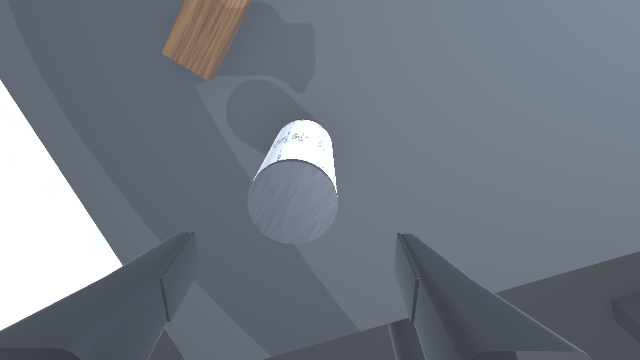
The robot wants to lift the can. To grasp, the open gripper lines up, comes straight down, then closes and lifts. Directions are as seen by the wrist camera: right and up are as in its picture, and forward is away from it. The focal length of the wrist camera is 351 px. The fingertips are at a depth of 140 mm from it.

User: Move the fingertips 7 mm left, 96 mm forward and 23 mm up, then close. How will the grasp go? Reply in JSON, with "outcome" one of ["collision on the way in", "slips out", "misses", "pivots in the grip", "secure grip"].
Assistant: {"outcome": "secure grip"}

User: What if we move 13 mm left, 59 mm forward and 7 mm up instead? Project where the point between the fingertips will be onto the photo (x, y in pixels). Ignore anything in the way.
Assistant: (279, 217)

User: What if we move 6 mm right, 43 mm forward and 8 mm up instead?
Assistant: (312, 218)

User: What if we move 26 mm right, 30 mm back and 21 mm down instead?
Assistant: (373, 337)
